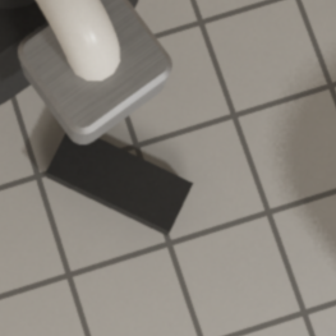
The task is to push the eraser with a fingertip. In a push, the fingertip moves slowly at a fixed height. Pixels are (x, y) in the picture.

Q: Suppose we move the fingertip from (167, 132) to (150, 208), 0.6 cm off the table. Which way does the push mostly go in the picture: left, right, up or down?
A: down

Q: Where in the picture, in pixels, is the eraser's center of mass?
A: (118, 180)

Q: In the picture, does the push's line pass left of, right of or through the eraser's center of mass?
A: Right of it

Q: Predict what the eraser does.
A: It slides, and turns clockwise by about 40° (seen from above).
